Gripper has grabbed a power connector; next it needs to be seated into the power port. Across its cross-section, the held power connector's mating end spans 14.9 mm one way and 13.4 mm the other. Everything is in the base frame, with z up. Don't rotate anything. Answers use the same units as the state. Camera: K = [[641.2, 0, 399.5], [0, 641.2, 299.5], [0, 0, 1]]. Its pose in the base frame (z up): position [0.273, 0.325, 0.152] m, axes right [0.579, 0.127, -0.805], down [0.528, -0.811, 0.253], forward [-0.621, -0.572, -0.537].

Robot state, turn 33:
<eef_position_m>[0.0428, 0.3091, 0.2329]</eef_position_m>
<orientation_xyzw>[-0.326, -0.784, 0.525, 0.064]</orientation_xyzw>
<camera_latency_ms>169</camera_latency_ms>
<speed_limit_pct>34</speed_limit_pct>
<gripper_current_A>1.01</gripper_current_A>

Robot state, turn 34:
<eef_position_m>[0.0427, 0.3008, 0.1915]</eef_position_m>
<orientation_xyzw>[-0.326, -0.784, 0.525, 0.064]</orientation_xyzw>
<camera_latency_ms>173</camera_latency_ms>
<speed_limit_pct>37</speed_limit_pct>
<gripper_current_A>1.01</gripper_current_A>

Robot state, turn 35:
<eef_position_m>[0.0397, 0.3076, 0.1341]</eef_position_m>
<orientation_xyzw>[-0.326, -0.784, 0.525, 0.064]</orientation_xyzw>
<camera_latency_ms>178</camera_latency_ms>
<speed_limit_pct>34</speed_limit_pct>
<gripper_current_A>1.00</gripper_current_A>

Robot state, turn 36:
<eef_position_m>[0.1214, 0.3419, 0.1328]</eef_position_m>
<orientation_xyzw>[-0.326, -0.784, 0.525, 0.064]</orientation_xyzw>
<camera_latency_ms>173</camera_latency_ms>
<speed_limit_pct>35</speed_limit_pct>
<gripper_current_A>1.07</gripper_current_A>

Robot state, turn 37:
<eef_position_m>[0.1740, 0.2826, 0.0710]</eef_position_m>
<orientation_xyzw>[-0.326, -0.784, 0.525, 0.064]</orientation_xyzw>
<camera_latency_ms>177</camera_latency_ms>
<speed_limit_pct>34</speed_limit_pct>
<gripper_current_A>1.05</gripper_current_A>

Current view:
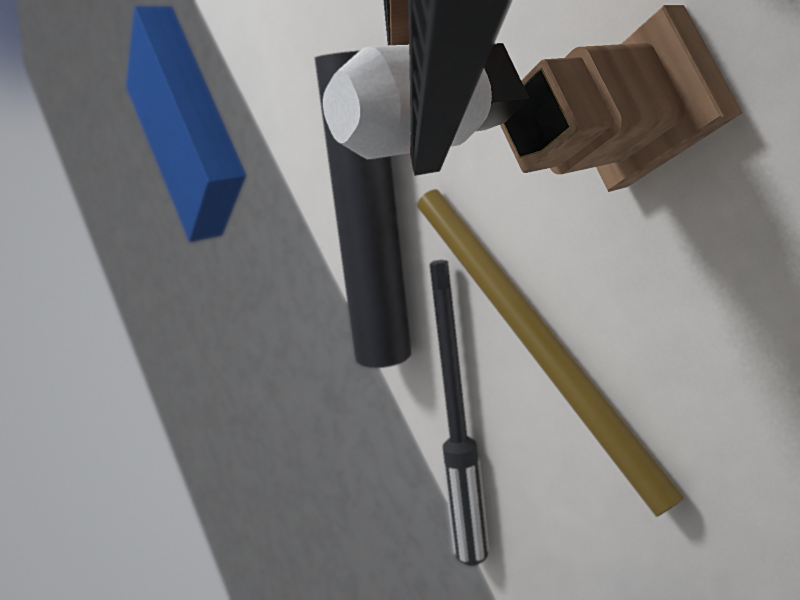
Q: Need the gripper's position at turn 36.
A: [0.1214, 0.3419, 0.1328]
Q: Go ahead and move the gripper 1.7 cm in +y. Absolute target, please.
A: [0.1740, 0.2996, 0.0710]
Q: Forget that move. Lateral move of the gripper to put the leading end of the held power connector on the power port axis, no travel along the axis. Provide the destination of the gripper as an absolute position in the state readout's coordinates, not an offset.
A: [0.1807, 0.2785, 0.0710]
